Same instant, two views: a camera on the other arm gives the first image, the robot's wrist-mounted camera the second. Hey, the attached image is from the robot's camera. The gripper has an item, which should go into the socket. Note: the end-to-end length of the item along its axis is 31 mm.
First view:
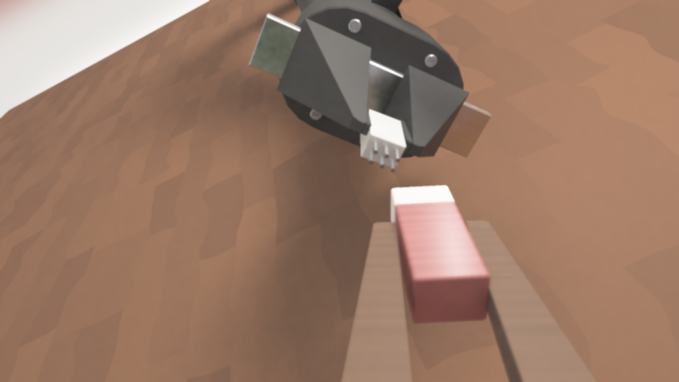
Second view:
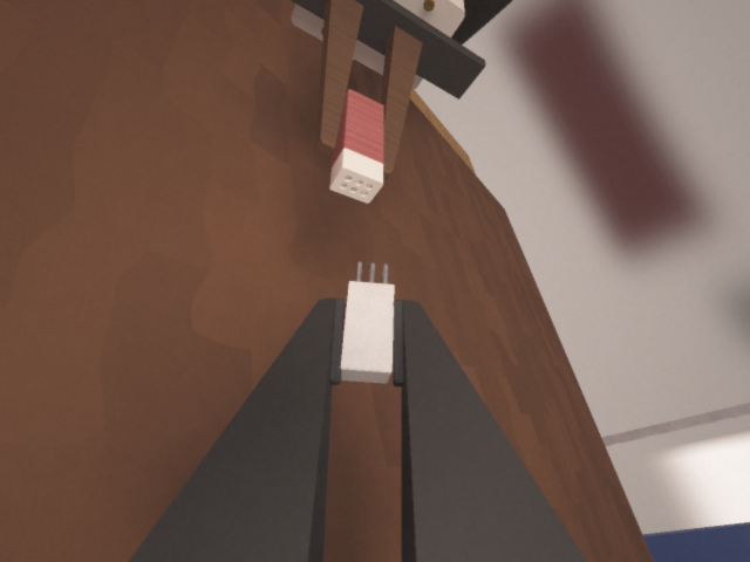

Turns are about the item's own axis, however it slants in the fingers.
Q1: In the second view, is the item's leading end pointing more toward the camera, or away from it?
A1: away
